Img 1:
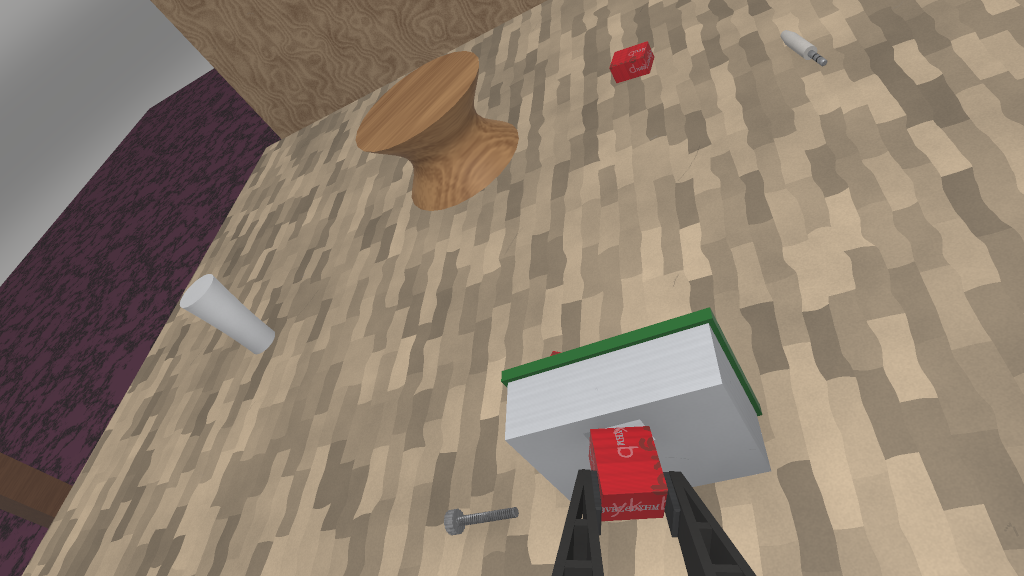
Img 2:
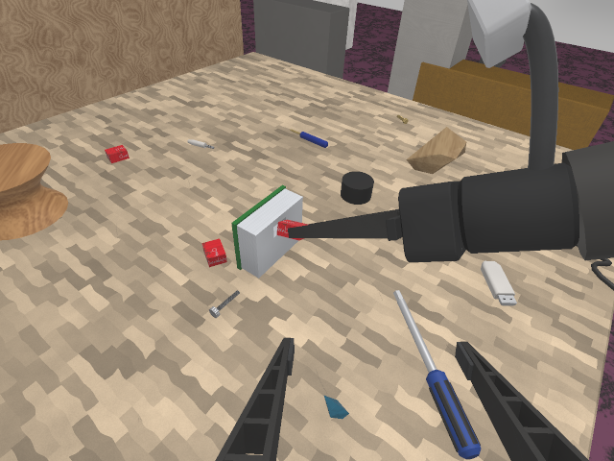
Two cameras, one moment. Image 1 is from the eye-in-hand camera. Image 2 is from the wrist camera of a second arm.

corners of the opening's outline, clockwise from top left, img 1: (582, 433), (639, 419), (655, 439), (600, 452)
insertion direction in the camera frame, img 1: [0.04, -0.72, 0.69]
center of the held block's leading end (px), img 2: (281, 227)
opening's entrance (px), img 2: (280, 227)
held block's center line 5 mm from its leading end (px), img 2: (286, 228)
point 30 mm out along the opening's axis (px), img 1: (627, 534)
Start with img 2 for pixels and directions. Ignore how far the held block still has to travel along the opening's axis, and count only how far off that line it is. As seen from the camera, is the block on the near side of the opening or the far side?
near
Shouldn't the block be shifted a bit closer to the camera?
No
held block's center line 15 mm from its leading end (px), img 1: (627, 481)
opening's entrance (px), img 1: (619, 436)
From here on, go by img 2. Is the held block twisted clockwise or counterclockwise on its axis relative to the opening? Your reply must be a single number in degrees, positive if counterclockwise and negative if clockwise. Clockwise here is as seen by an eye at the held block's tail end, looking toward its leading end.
-28
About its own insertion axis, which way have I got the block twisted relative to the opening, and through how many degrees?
Clockwise, through 28 degrees.
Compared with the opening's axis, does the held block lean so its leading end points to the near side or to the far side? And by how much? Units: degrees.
near side, 1°
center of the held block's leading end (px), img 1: (618, 440)
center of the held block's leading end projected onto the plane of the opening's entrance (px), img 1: (617, 434)
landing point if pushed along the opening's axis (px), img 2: (280, 226)
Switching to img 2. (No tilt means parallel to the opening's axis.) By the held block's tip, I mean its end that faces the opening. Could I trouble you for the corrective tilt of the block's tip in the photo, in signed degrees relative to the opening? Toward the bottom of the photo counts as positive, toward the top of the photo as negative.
-12°
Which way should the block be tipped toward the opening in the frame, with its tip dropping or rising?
rising
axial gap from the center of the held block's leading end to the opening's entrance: 2.1 mm
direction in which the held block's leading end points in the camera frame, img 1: [-0.05, -0.57, 0.82]
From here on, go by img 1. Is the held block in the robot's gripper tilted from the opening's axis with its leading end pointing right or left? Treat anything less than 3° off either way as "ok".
left
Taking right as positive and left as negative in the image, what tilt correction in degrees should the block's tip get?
7°
